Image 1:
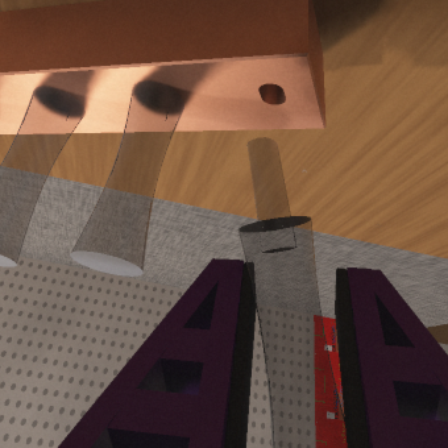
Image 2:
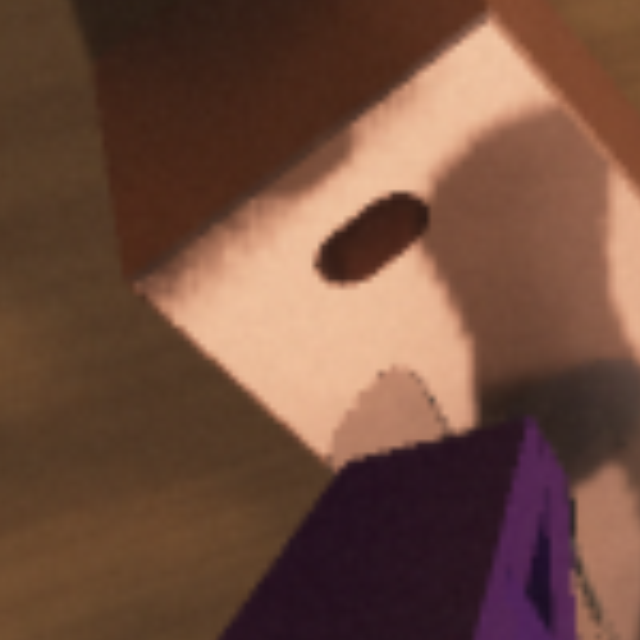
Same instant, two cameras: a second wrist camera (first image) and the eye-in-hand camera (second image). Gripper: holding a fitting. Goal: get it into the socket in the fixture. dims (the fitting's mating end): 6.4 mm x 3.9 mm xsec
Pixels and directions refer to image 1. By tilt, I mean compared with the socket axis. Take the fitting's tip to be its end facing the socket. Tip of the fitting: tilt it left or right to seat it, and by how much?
Right by 15°
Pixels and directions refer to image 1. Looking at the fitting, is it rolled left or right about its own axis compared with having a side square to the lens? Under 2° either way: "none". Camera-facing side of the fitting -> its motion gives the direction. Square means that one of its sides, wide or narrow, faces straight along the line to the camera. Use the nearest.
Left
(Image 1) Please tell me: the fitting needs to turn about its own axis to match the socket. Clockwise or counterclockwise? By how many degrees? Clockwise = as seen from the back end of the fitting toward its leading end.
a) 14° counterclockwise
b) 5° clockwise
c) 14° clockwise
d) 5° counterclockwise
c
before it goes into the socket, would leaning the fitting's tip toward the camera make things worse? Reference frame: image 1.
yes
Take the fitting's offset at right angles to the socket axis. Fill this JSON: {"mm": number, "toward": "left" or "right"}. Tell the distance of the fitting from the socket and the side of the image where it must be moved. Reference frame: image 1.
{"mm": 1.1, "toward": "right"}
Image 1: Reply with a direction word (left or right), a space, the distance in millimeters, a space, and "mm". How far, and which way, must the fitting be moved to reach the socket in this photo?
right 1.1 mm
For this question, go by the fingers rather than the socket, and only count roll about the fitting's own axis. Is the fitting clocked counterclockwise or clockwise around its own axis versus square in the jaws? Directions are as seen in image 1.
Counterclockwise
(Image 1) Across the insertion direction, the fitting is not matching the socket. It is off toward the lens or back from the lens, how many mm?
Toward the lens, 2.7 mm.
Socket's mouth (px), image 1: (272, 94)
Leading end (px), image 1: (262, 142)
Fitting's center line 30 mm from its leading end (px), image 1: (307, 417)
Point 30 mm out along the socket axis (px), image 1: (257, 301)
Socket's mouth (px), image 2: (372, 239)
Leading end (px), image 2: (376, 424)
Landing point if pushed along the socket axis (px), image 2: (334, 274)
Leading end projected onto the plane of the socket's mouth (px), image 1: (267, 85)
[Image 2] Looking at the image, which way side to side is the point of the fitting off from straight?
Left
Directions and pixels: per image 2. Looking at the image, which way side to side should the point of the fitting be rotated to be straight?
Right
